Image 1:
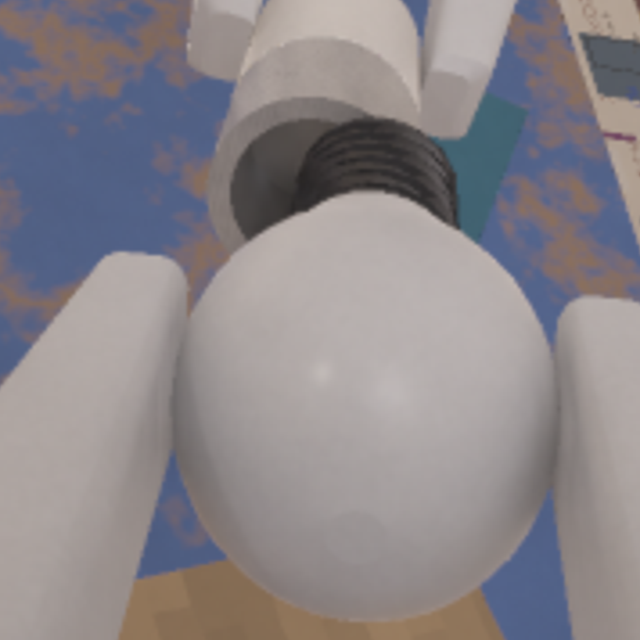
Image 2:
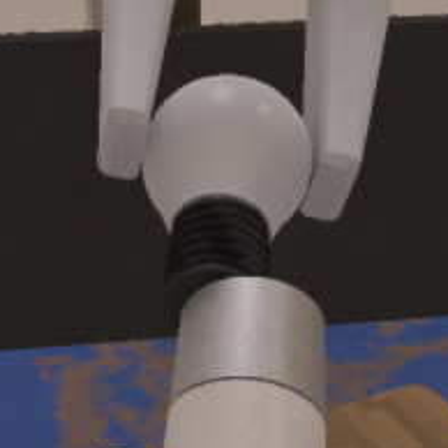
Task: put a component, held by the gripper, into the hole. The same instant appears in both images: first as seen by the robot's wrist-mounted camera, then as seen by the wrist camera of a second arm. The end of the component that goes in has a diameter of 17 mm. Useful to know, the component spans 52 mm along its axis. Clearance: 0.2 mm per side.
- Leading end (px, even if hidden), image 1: (376, 187)
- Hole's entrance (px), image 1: (312, 197)
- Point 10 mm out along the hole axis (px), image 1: (305, 242)
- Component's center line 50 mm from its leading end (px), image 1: (357, 520)
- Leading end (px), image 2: (213, 306)
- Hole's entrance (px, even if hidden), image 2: (252, 325)
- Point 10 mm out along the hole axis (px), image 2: (255, 277)
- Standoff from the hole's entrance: 0.5 mm
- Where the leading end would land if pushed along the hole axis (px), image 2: (213, 309)
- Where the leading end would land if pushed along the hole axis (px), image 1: (376, 185)
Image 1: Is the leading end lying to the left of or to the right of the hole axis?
Right
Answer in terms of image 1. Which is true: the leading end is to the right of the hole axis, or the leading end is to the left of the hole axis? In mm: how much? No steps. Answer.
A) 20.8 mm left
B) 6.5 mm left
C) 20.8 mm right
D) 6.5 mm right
D
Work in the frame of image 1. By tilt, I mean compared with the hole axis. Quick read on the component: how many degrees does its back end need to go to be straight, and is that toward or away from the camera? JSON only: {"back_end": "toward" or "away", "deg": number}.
{"back_end": "toward", "deg": 3}
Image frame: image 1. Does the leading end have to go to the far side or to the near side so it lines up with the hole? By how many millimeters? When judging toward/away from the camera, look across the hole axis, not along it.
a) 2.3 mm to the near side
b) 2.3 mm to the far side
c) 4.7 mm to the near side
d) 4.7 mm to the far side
b
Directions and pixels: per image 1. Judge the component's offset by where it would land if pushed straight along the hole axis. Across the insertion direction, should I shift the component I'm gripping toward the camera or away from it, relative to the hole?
I should shift it away from the camera.
